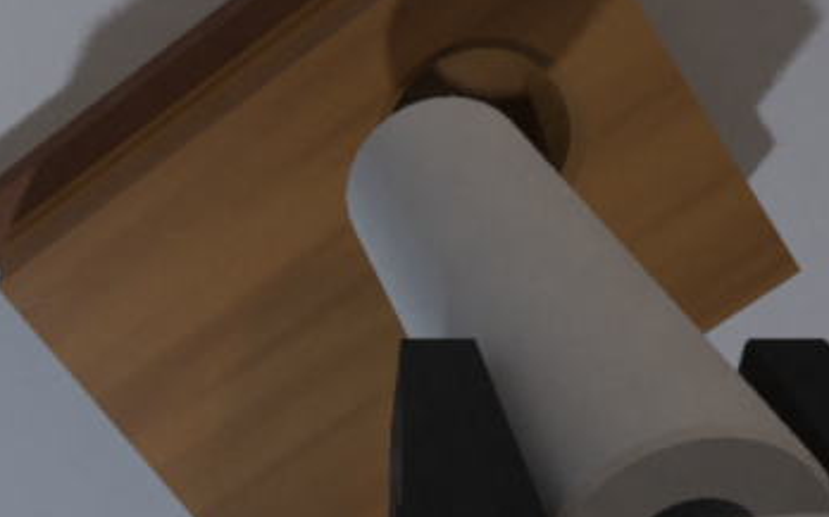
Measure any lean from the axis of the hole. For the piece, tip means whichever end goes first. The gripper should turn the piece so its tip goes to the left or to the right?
So the tip goes to the right.
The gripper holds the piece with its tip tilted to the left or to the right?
The tip is tilted to the left.
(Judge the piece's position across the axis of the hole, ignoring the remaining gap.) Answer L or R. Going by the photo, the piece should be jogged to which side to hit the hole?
R
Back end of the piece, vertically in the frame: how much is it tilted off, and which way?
6°, down
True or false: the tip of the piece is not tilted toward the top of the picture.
False
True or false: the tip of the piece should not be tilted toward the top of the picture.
True
